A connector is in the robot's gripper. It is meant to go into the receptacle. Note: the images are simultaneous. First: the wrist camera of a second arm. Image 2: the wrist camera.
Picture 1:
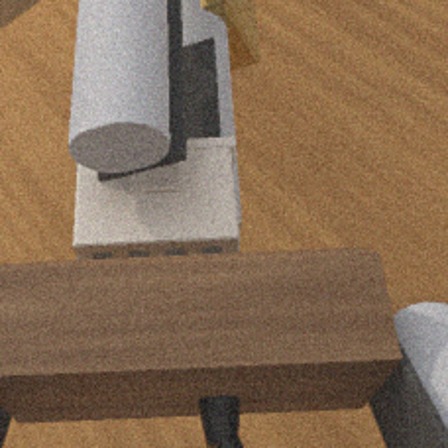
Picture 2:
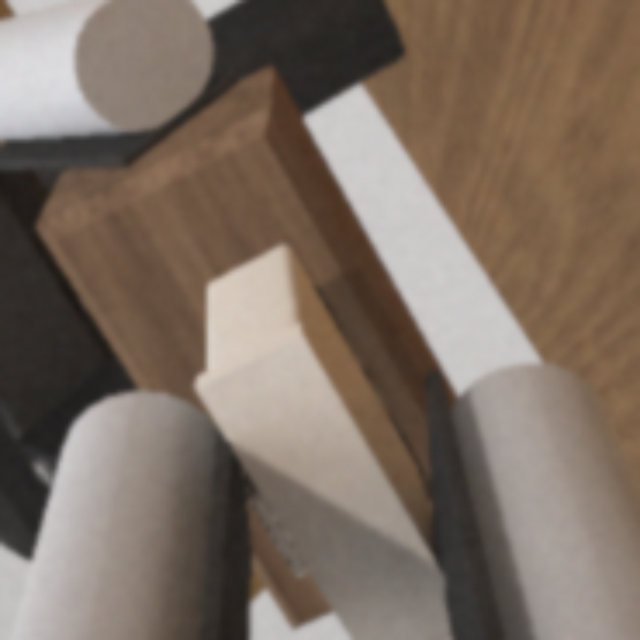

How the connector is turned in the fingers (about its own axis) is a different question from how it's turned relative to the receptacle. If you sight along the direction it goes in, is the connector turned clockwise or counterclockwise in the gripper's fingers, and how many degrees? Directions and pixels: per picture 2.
Counterclockwise, 24 degrees
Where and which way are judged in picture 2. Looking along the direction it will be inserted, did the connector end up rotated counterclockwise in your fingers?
Yes
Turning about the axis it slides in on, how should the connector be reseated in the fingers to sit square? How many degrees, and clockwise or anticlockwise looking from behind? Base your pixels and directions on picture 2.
24 degrees clockwise
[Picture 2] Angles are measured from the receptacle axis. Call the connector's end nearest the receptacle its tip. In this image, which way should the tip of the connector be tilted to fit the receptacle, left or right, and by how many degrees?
Right, 4 degrees
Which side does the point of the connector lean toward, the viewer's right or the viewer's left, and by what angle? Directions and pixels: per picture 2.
The viewer's left, 4°
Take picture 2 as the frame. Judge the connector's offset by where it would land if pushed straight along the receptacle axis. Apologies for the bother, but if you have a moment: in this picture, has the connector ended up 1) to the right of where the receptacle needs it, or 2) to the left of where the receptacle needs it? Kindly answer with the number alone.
2
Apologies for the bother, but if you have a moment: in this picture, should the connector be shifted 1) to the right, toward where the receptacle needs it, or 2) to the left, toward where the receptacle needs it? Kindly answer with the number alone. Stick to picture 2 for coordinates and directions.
1
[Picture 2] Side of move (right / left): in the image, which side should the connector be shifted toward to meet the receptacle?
Right
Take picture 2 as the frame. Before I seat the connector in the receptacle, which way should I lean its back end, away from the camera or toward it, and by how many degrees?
Away from the camera, by 2 degrees.
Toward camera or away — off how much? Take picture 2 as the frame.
8.2 mm toward the camera.
